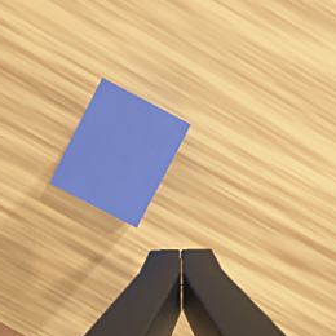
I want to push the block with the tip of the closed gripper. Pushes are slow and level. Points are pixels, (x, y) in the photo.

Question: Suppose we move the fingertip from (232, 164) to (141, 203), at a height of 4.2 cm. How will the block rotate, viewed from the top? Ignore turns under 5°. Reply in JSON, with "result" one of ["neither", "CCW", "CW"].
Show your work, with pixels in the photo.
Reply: In the photo, it goes mostly left.
The center of mass is at (126, 152). Projected to the push's height, it's at (122, 153).
The push's line passes below the center of mass.
Pushing left, below the center of mass, turns it clockwise.
Answer: {"result": "CW"}
